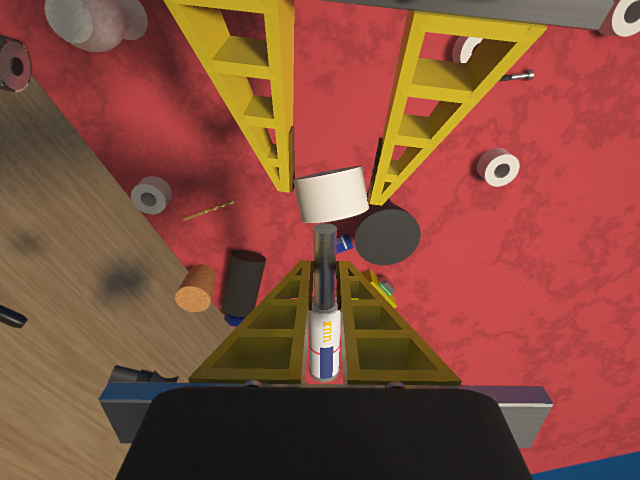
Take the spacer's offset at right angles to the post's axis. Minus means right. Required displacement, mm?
4.0 mm
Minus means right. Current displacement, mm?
-4.0 mm
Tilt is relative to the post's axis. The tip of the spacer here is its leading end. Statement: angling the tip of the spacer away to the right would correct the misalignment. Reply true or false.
false
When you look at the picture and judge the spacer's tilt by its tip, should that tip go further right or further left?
The tip should go further left.
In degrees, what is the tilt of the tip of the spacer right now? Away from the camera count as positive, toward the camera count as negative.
-16°
